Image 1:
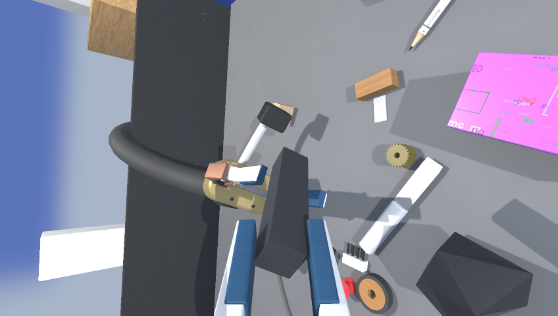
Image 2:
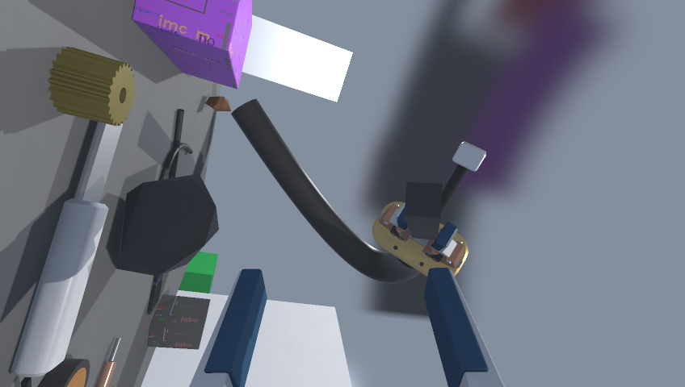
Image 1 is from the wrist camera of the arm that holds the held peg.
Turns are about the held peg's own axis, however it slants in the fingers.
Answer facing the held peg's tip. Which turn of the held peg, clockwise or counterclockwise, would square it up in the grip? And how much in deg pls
Clockwise, 26°
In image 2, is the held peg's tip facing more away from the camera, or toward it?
Toward
